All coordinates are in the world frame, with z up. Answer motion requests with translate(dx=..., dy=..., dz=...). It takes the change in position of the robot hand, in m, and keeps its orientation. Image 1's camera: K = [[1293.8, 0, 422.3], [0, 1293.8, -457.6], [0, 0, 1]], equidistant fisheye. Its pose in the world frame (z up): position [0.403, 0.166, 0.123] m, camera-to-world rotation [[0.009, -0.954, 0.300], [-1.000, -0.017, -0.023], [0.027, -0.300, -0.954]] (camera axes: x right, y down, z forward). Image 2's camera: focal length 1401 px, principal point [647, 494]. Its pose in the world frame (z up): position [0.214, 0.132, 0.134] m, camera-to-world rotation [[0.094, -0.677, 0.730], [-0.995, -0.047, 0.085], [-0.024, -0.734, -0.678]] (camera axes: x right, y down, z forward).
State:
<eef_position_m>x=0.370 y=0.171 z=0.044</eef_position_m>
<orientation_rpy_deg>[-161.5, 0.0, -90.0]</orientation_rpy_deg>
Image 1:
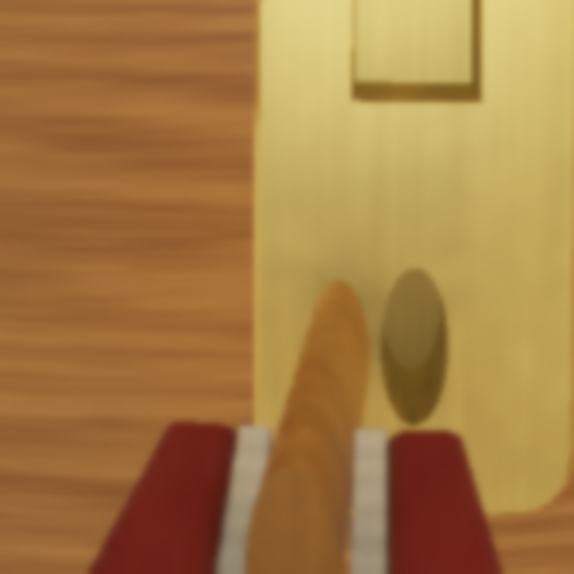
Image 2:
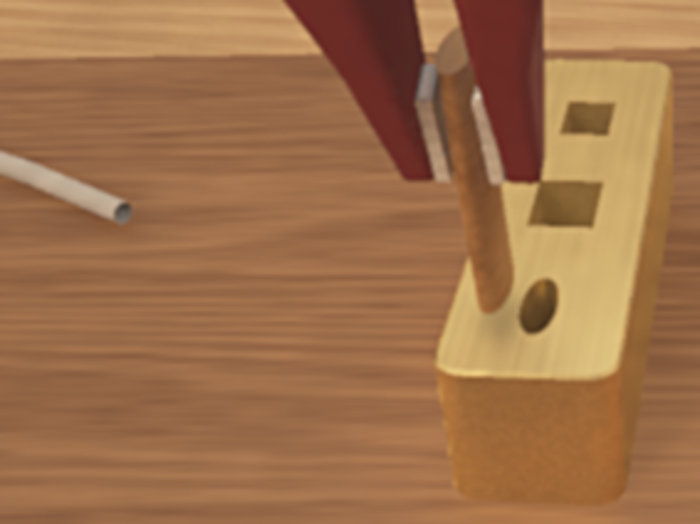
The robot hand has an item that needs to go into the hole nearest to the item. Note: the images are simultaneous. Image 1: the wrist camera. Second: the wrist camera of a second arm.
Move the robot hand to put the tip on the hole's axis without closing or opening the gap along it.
translate(dx=0.000, dy=-0.006, dz=0.000)
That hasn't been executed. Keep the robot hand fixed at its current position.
translate(dx=0.000, dy=0.000, dz=0.000)
